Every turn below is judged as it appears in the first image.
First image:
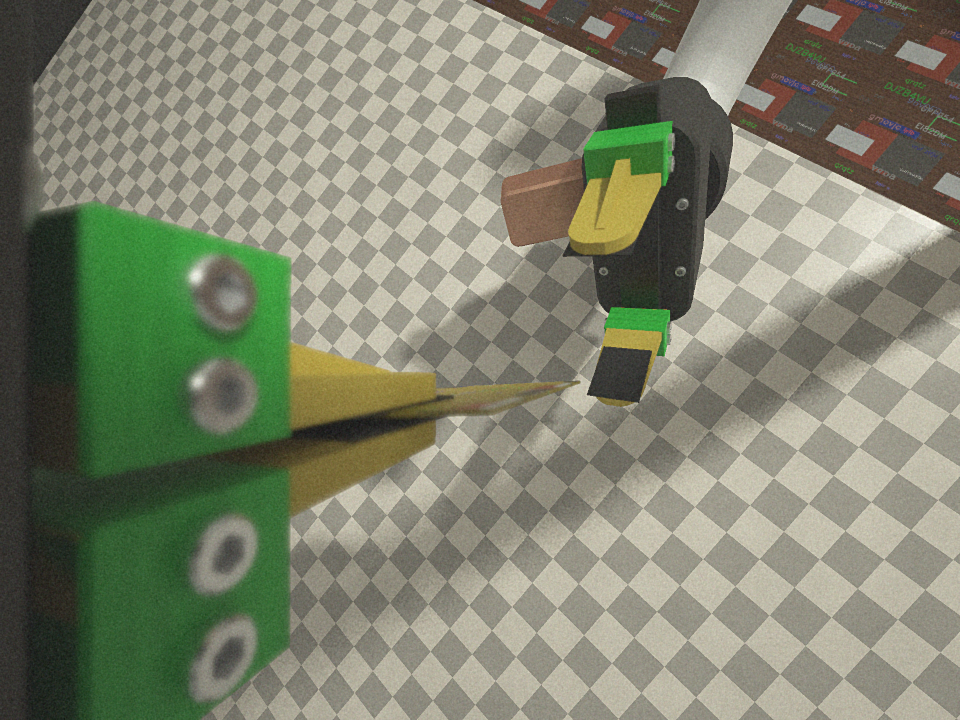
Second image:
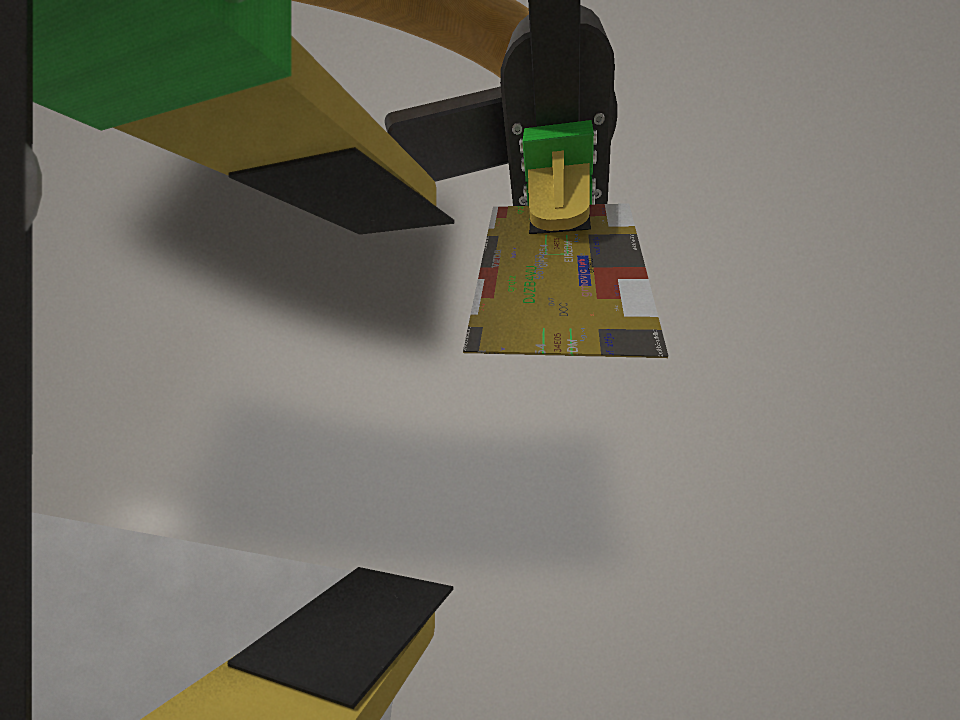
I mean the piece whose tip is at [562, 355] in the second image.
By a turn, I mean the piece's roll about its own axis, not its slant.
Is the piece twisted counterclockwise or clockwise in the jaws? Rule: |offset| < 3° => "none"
counterclockwise
